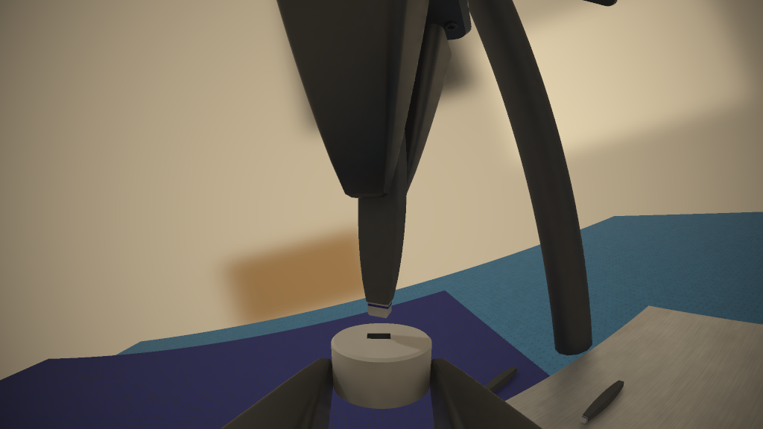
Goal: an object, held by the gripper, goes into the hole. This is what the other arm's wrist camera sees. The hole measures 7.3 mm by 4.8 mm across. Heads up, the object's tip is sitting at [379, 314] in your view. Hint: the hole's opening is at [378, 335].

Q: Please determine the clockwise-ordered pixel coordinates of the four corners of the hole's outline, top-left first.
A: [367, 333], [390, 333], [390, 338], [366, 338]
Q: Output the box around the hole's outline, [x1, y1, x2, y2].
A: [366, 333, 390, 338]
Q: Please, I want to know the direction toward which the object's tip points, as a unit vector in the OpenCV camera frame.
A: [-0.03, 0.99, 0.16]
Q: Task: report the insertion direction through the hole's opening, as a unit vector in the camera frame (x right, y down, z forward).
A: [0.00, 1.00, -0.01]
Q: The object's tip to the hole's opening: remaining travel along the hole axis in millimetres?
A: 6.9 mm
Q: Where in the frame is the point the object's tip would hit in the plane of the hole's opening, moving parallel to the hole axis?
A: [379, 334]
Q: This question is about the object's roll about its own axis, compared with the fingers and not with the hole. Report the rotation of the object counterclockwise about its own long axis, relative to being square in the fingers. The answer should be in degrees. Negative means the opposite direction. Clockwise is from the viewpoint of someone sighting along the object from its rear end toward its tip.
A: +1
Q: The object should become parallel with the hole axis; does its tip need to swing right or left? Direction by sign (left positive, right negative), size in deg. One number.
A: -2
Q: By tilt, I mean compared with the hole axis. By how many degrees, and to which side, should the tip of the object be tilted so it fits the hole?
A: 2° to the right
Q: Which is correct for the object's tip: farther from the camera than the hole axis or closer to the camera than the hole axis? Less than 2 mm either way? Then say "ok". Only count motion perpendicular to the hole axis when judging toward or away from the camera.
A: ok
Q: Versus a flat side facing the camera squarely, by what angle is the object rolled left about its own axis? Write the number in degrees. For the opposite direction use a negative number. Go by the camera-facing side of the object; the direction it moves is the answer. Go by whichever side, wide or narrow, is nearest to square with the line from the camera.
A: +19
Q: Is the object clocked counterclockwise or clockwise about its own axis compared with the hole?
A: clockwise
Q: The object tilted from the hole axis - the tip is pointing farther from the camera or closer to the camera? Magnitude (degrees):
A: 10° farther
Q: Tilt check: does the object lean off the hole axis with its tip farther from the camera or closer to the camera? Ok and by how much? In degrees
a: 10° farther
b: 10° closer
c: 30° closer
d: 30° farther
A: a
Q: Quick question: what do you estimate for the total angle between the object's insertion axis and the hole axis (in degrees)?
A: 10
